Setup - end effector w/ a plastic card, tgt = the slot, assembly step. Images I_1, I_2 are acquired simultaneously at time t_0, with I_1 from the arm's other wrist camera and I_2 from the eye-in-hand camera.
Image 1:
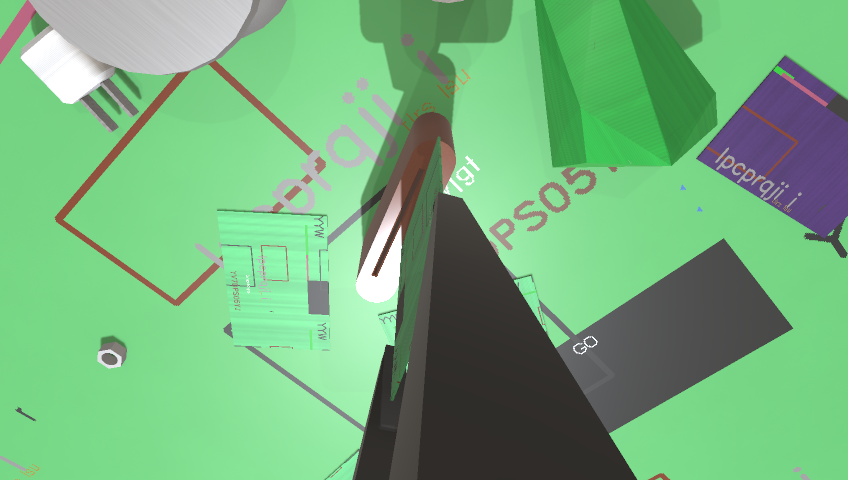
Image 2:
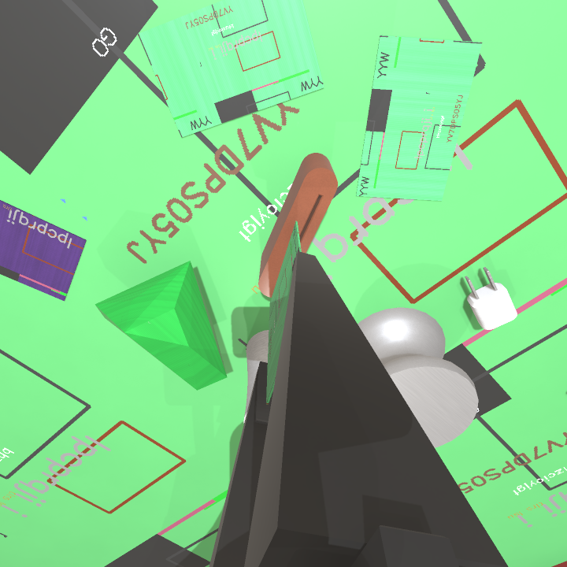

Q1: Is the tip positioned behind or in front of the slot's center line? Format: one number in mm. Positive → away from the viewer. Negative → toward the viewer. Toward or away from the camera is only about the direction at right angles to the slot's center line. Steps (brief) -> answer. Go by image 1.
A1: Image 1: tip at [419, 195], slot at [397, 225]
Image 2: tip at [282, 264], slot at [299, 239]
Let g be the gap along the axis, d the offset away from image 1's camera, and s the offset to the right in image 1
s ≈ 9.0 mm
In image 1 it looks -12.9 mm out along the axis: 0.47 g + 0.88 d - 0.03 s = -12.9
In image 2 it looks 13.1 mm out along the axis: 0.4 g - 0.91 d - 0.13 s = 13.1
Solving: g = 1.4 mm, d = -15.1 mm
Answer: -15.1
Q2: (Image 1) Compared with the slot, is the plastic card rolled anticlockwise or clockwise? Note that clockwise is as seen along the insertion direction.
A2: anticlockwise
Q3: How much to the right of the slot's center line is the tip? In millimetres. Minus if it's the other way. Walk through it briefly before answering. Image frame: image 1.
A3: Tip at [419, 195], slot at [397, 225]
Gap along the axis ≈ 1.4 mm
Pushed straight in, it lands at [419, 194]
Its miss has a component of 21.4 px to the right
Scale that way ≈ 2.38 px/mm
Offset = 21.4 / 2.38 = 9.0 mm
Answer: 9.0
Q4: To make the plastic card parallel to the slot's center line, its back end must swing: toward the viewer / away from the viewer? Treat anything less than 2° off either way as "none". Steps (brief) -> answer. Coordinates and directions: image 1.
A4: Tip at [419, 195]
50 mm back along its center line: [417, 264]
If it were straight, that would be at [419, 259]
The difference has a component of 5.6 px away from the viewer
At about 2.53 px/mm, that's 5.6 / 2.53 = 2.2 mm
Its back end leans asin(2.2 / 50) = 3° that way, so its tip points toward the viewer
Answer: toward
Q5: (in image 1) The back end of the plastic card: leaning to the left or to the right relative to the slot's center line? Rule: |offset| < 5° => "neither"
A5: neither
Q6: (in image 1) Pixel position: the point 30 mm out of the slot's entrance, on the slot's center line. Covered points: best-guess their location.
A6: [394, 262]
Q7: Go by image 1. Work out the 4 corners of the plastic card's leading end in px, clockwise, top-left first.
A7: [436, 139], [439, 139], [404, 246], [402, 245]
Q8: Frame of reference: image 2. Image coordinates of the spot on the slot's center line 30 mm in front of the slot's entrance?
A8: [302, 263]
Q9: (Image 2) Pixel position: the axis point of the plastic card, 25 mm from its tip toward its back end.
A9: [283, 283]
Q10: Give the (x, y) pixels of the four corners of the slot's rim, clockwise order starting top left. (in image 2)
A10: [318, 196], [321, 197], [282, 278], [280, 277]
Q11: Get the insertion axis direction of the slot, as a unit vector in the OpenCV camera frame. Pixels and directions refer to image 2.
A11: [0.00, -0.49, 0.87]
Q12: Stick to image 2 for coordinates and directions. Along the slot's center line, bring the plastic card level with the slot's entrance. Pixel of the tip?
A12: [282, 263]
